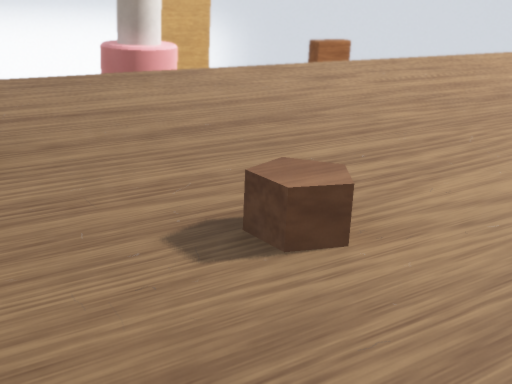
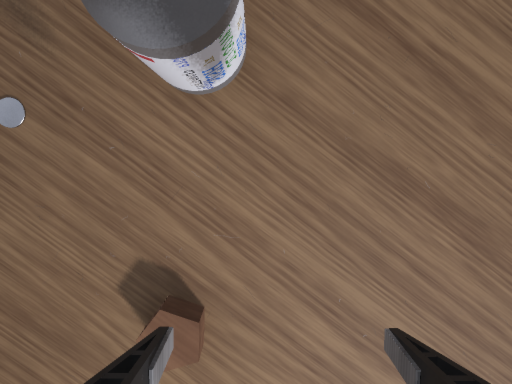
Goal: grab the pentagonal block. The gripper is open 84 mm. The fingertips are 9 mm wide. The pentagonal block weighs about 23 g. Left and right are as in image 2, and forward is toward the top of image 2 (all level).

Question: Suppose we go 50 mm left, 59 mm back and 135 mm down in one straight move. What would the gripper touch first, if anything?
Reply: The pentagonal block
